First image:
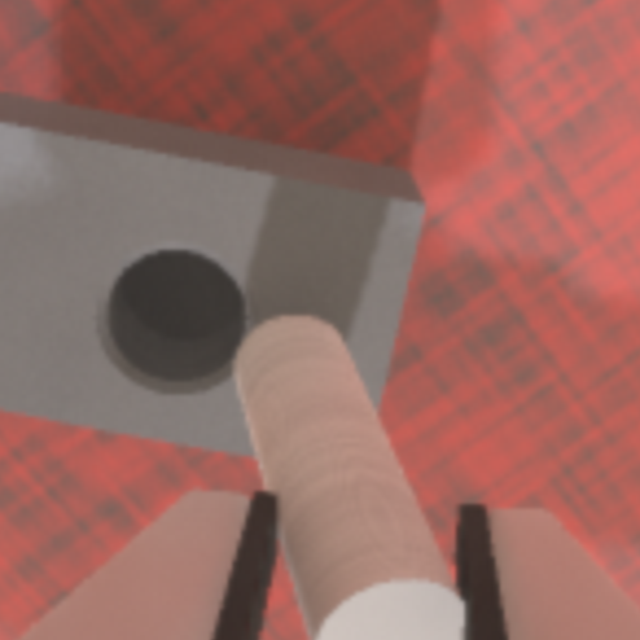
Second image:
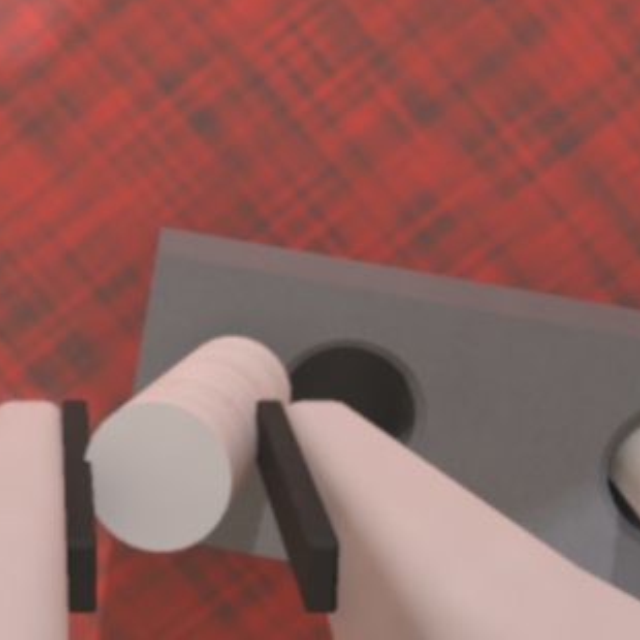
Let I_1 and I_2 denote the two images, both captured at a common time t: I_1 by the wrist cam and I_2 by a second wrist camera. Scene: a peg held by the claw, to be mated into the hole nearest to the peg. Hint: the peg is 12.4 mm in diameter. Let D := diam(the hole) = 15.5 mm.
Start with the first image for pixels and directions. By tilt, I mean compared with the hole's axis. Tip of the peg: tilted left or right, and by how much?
Left by 10°

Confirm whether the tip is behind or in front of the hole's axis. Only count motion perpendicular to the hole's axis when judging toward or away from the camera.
Behind

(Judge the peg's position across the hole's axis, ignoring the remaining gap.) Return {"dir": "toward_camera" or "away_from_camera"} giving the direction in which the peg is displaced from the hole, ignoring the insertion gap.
{"dir": "away_from_camera"}

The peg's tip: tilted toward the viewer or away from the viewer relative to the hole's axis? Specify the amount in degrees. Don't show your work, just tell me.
Toward, 6°

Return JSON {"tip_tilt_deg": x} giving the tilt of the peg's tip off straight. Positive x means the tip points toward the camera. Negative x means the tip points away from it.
{"tip_tilt_deg": 6}
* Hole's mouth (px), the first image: (175, 320)
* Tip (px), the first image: (291, 366)
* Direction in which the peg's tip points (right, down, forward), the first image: [-0.26, -0.36, 0.89]
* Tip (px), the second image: (234, 392)
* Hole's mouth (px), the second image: (346, 416)
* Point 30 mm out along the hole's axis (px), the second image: (375, 510)
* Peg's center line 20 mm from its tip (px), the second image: (205, 423)
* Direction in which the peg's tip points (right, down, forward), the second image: [0.26, 0.00, 0.97]
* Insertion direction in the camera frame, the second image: [0.10, -0.12, 0.99]
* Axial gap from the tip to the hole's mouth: 3.9 mm
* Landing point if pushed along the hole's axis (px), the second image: (233, 383)
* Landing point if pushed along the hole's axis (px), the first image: (291, 353)

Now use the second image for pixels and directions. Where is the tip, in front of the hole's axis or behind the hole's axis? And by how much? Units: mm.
In front, 5.9 mm

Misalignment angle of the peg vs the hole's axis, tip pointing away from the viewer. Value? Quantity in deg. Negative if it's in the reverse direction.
8

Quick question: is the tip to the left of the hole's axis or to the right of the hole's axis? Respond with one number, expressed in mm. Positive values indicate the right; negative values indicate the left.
-11.8

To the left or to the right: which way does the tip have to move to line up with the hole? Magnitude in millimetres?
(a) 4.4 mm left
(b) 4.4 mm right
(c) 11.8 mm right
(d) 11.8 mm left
c
